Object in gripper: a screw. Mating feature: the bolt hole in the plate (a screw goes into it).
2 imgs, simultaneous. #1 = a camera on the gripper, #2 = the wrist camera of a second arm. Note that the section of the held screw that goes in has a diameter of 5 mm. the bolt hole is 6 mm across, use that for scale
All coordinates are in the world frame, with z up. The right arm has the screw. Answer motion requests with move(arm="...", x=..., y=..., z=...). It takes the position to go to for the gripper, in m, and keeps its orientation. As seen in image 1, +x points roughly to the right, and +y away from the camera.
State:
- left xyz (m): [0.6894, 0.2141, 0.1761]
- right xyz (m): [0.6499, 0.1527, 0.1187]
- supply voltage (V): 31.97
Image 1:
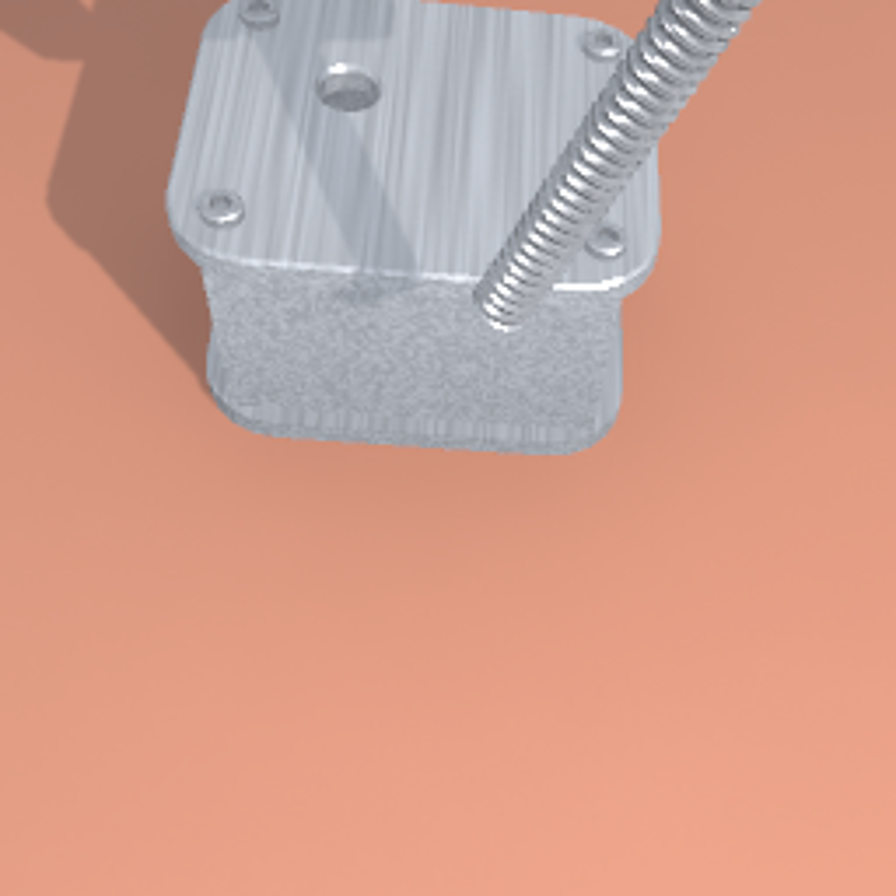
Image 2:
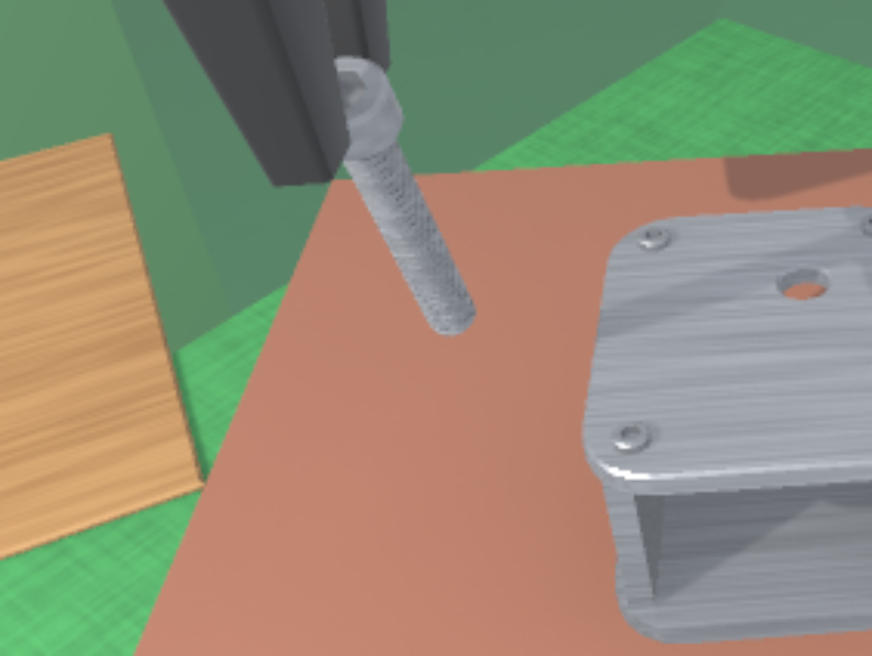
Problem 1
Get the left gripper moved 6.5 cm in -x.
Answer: move(arm="left", x=0.6244, y=0.2141, z=0.1761)
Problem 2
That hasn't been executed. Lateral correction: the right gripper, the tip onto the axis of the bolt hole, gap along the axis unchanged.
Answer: move(arm="right", x=0.6345, y=0.1889, z=0.1187)
